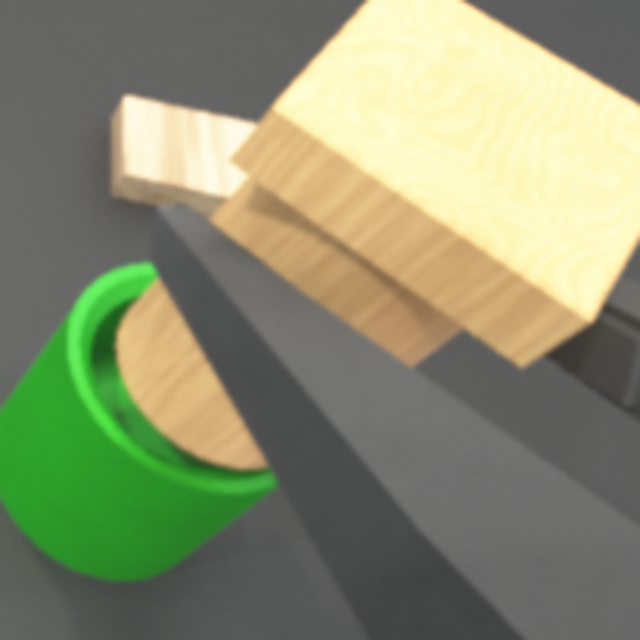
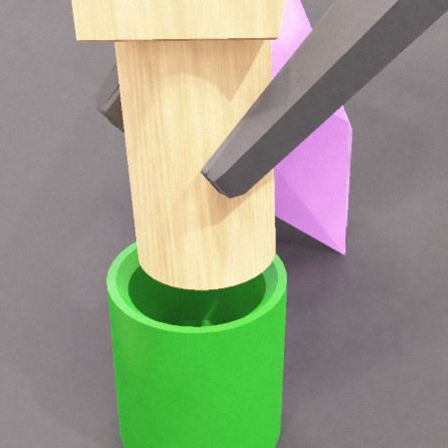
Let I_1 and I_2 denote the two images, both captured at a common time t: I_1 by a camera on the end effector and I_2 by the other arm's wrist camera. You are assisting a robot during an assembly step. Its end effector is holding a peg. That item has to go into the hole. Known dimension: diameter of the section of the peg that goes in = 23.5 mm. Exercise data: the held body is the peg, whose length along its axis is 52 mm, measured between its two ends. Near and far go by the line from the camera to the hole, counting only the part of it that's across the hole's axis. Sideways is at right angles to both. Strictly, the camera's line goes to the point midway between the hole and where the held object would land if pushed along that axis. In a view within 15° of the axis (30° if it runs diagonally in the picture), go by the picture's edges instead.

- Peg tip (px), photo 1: (213, 374)
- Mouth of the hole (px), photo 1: (192, 371)
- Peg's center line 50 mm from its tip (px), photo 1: (474, 133)
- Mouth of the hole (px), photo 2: (196, 276)
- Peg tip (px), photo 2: (206, 250)
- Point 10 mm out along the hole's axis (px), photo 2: (195, 227)
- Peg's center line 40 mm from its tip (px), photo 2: (191, 23)
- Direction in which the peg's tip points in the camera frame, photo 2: [0.07, 0.82, 0.56]
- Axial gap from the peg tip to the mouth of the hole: 0.0042 m
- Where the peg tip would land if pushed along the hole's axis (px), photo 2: (207, 270)
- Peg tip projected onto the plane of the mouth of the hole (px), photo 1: (198, 389)
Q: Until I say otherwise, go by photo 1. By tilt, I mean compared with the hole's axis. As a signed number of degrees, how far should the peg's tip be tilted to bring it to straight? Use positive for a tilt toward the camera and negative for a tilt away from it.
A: -3°
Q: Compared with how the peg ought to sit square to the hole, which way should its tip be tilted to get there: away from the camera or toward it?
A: Away from the camera
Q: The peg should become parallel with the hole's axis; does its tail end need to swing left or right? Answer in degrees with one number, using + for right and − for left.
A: -1
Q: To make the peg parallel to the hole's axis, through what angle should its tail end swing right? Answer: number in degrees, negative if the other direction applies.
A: -1
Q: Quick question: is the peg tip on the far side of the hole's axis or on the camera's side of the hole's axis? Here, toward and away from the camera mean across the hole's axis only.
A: Camera's side
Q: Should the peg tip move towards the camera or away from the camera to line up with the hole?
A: Away
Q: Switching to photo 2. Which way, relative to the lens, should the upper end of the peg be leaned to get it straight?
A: Toward the lens
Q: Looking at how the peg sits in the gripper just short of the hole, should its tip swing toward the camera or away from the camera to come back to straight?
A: Its tip should swing 2° away from the camera.
